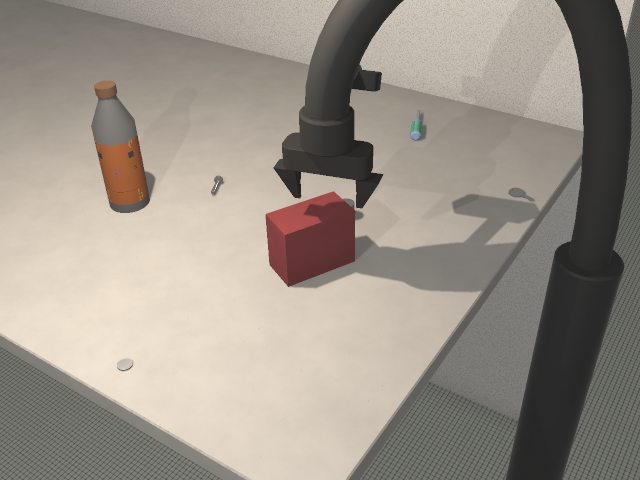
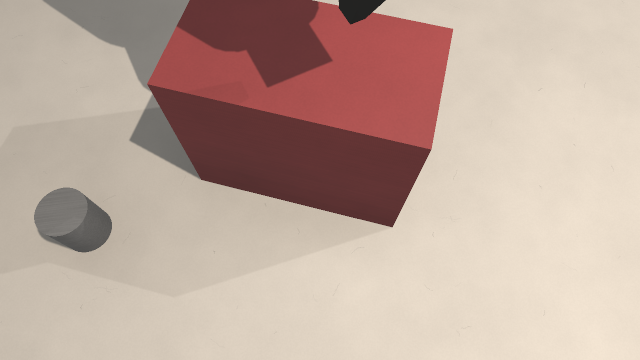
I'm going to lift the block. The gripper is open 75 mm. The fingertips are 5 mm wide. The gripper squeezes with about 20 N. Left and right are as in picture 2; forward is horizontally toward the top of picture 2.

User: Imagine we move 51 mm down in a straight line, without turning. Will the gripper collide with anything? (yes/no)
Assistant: yes
